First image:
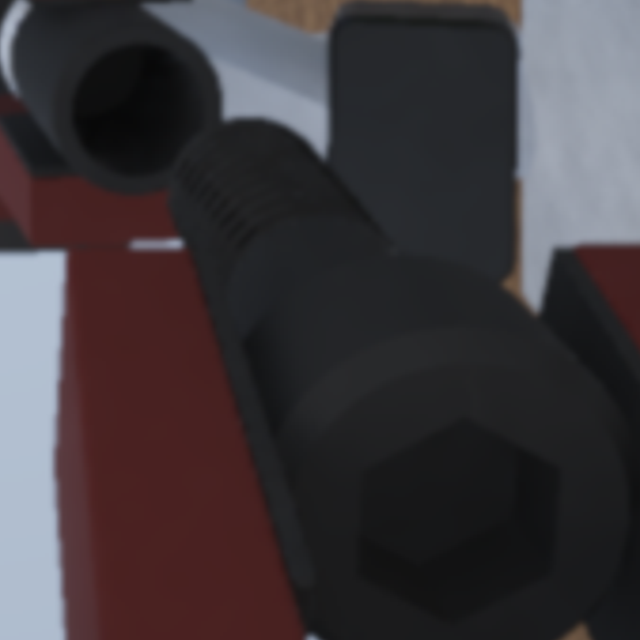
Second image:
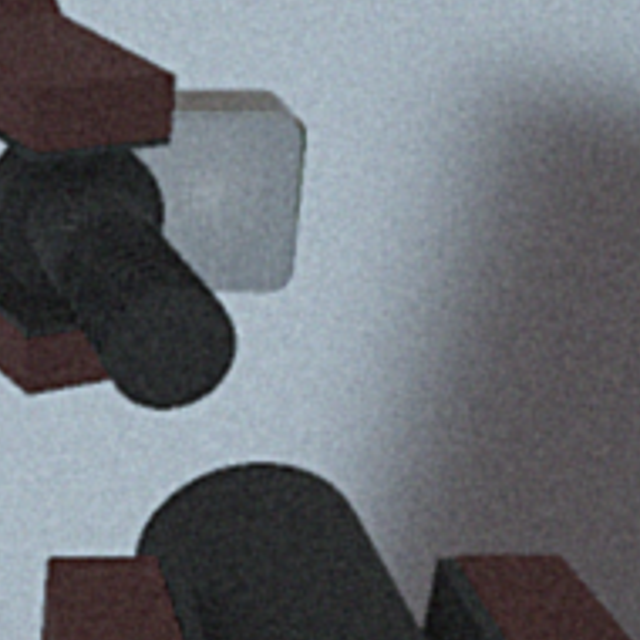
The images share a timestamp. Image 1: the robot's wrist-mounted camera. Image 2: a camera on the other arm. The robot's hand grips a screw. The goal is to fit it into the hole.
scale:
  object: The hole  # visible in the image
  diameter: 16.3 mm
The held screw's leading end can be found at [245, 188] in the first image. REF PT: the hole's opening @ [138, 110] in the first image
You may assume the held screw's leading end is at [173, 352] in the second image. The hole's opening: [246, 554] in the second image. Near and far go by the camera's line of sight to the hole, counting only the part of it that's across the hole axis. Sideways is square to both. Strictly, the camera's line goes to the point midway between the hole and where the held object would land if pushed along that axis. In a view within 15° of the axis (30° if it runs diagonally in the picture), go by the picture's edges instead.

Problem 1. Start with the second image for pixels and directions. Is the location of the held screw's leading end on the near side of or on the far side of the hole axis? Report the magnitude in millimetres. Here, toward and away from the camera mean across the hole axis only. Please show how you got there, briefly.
The second image: tip at [173, 352], hole at [246, 554]
The first image: tip at [245, 188], hole at [138, 110]
Let g be the gap along the axis, d the offset away from the second image's camera, and s the offset to the right in the second image
s ≈ 1.1 mm
In the second image it looks 23.3 mm out along the axis: 0.65 g - 0.76 d = 23.3
In the first image it looks 12.6 mm out along the axis: 0.33 g - 0.88 d - 0.33 s = 12.6
Solving: g = 33.2 mm, d = -2.3 mm
=> Near side, 2.3 mm
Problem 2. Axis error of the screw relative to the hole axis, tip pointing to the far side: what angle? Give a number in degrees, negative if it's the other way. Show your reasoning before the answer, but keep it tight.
Tip at [173, 352]
50 mm back along its center line: [69, 206]
If it were straight, that would be at [100, 182]
The difference has a component of 8.9 px to the far side
At about 6.11 px/mm, that's 8.9 / 6.11 = 1.5 mm
Its rear end leans asin(1.5 / 50) = 2° that way, so its tip points to the near side
=> -2
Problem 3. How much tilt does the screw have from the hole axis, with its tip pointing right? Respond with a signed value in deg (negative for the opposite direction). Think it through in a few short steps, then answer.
Tip at [173, 352]
50 mm back along its center line: [69, 206]
If it were straight, that would be at [100, 182]
The difference has a component of 37.8 px left
At about 6.82 px/mm, that's 37.8 / 6.82 = 5.5 mm
Its rear end leans asin(5.5 / 50) = 6° that way, so its tip points right
=> 6
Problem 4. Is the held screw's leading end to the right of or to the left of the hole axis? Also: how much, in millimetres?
Right, 1.1 mm
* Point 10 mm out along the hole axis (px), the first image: [160, 131]
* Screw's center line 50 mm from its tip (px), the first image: [427, 473]
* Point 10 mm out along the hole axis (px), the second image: [220, 490]
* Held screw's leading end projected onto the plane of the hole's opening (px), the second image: [251, 533]
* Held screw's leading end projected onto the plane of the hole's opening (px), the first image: [157, 108]
